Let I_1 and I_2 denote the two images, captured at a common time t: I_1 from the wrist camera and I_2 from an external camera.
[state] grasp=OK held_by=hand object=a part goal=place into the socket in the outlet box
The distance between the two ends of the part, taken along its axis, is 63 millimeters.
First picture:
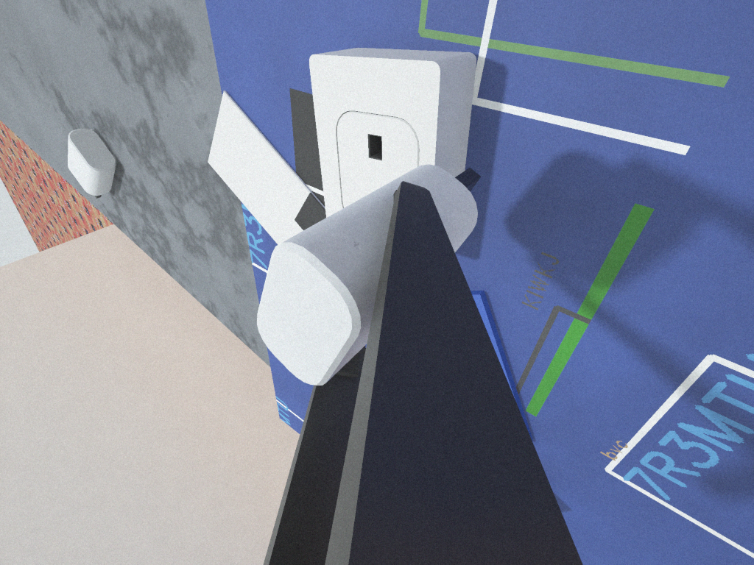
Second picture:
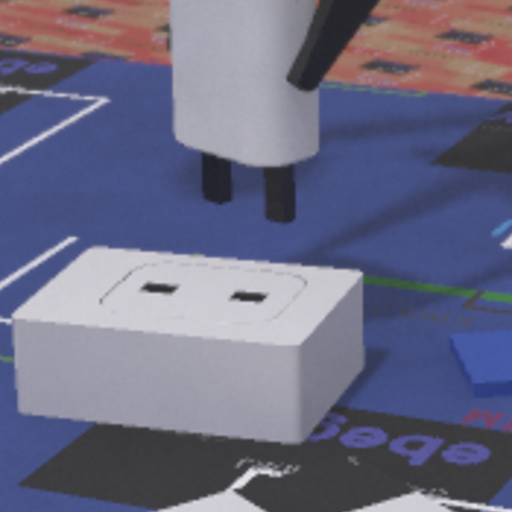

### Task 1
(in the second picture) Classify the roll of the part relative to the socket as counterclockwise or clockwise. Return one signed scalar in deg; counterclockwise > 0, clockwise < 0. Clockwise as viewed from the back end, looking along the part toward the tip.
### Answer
-28
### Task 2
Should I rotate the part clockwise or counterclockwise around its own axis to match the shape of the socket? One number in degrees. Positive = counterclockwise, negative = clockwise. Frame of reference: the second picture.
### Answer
28
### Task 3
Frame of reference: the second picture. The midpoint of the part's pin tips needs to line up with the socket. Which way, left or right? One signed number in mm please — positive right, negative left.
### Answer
-11
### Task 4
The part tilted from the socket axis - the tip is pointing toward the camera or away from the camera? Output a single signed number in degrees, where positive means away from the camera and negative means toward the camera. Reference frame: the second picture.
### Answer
0
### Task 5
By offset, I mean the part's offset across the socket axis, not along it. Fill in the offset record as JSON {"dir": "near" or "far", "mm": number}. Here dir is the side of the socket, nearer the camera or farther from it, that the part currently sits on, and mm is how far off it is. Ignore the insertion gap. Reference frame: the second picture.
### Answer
{"dir": "far", "mm": 32}
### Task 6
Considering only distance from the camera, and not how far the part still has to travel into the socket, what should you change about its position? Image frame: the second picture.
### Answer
Move it closer to the camera
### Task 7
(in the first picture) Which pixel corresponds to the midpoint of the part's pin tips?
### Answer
(450, 208)
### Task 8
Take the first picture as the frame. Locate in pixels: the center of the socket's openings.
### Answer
(375, 178)
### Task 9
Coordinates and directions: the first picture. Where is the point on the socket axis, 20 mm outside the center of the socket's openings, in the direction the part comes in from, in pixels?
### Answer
(339, 197)
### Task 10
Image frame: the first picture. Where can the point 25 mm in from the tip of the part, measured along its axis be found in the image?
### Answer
(405, 243)
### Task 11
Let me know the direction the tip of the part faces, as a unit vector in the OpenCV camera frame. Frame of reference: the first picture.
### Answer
[0.59, -0.48, 0.65]
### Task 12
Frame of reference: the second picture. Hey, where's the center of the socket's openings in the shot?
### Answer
(203, 292)
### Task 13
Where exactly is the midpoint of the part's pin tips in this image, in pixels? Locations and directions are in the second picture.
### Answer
(248, 210)
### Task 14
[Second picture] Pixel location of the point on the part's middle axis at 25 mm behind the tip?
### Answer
(245, 110)
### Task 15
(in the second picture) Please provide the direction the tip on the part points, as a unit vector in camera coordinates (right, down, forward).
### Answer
[0.03, 0.91, 0.41]
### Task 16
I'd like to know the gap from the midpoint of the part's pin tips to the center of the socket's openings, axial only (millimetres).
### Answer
9 mm
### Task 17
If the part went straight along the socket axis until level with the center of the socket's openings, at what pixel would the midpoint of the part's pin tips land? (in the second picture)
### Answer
(249, 244)
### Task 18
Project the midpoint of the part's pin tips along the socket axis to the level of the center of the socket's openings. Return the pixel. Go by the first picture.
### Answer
(463, 198)
